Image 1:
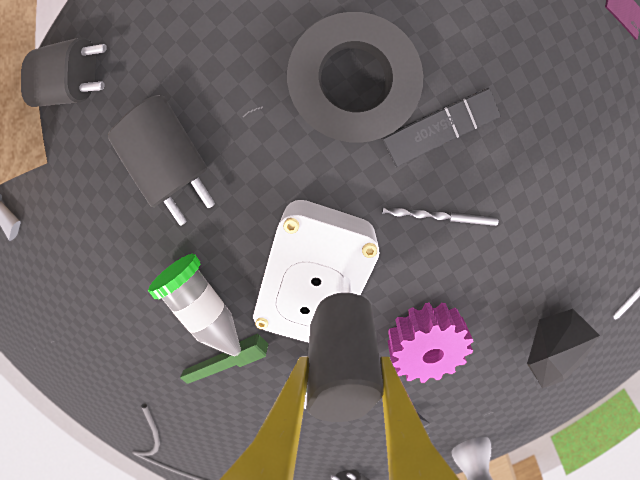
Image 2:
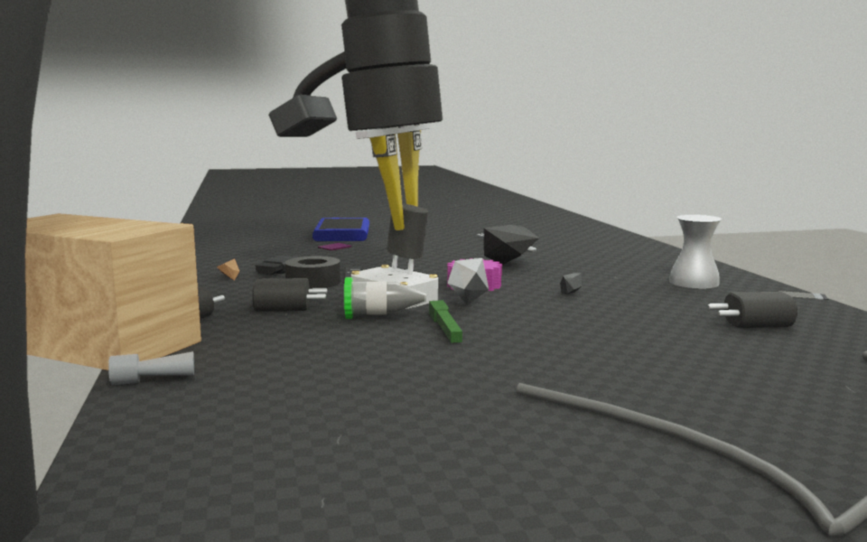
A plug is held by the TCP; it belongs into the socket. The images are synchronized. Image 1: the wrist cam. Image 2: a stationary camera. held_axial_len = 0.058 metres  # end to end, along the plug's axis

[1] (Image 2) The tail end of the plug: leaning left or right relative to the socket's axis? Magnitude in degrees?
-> Right, 7 degrees

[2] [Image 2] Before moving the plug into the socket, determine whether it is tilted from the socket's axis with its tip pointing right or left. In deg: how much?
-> Left, 7 degrees

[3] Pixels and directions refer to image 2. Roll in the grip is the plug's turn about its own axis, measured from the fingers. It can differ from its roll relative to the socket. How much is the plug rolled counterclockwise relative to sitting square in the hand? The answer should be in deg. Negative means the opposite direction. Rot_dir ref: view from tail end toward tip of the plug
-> -19

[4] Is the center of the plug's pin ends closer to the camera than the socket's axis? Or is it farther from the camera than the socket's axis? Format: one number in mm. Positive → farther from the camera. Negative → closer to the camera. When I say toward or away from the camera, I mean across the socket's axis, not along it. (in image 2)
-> +13.8

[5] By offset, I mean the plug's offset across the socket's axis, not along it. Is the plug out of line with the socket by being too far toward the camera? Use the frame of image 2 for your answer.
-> No

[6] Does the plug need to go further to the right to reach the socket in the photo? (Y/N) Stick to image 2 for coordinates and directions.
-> N
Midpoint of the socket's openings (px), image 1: (310, 296)
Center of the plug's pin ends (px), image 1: (339, 294)
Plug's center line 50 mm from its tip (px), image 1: (343, 386)
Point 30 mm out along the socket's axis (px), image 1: (305, 340)
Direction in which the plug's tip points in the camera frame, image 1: [0.01, -0.56, 0.83]
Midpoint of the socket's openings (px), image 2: (398, 276)
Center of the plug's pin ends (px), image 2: (402, 271)
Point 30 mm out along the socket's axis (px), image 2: (397, 242)
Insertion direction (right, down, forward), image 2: [0.00, 0.98, 0.22]
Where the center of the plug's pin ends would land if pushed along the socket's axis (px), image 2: (402, 272)
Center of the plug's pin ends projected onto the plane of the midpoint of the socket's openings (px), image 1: (339, 292)
